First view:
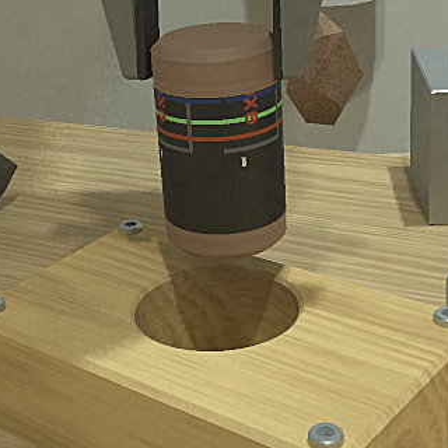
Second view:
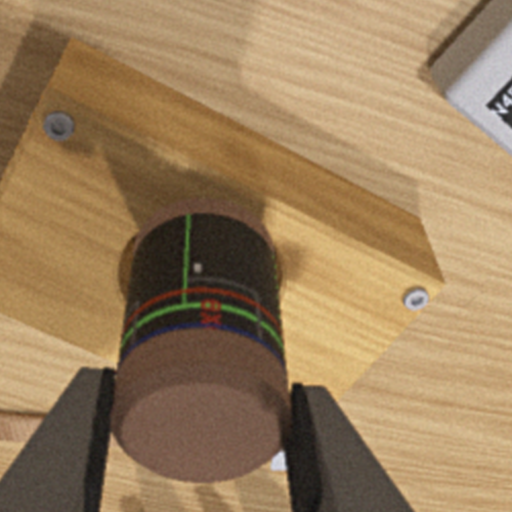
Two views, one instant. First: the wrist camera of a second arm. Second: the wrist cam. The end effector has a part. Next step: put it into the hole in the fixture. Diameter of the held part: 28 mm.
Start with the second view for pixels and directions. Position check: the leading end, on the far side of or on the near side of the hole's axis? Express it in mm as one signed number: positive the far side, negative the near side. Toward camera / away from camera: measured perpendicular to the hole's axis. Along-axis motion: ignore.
-16
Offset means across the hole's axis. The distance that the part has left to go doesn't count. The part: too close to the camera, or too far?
Too close
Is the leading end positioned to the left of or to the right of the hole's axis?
Right
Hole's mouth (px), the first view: [216, 305]
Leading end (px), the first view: [226, 236]
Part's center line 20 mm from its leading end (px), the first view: [221, 157]
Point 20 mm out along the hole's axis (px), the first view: [210, 224]
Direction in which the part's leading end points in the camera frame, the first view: [0.09, 0.92, 0.37]
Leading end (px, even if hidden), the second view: [204, 251]
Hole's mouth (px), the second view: [199, 281]
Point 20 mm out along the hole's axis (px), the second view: [198, 343]
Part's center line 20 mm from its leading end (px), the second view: [203, 317]
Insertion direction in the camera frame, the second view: [-0.01, -0.49, 0.87]
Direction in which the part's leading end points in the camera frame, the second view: [-0.01, -0.49, 0.87]
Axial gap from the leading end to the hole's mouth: 10 mm
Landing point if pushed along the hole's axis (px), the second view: [204, 224]
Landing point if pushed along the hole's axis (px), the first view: [228, 272]
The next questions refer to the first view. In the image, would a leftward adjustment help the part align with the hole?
Yes
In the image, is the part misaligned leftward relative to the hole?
No
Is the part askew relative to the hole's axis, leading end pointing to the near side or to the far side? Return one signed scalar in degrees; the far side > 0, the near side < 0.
0
